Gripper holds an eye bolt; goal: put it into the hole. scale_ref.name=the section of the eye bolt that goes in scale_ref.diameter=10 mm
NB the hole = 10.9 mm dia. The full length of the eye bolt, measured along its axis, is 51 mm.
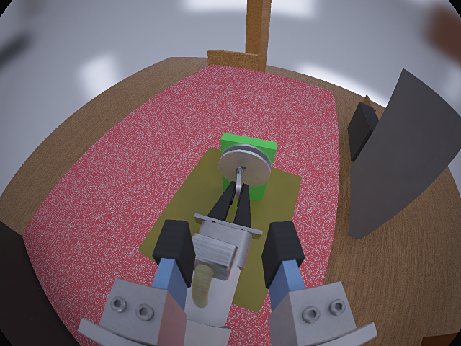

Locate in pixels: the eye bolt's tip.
(238, 169)
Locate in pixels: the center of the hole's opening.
(243, 168)
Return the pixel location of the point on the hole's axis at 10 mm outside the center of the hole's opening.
(241, 173)
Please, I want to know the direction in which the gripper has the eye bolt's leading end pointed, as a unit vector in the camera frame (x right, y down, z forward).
[0.07, -0.78, 0.62]
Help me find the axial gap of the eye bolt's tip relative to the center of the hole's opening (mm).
7.7
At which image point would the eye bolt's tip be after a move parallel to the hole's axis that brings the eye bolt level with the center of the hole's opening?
(240, 165)
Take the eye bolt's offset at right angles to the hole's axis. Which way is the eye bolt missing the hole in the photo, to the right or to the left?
It's missing it to the left.
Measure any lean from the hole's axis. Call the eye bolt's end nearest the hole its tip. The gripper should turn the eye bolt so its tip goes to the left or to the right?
So the tip goes to the right.
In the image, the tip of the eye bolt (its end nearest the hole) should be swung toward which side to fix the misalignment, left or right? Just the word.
right
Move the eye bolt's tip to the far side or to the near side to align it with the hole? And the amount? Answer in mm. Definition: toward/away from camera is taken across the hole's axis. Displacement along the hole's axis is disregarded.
Can't tell exactly from this view: probably between 0.0 mm and 11.0 mm to the far side. A closer look or another angle would help.
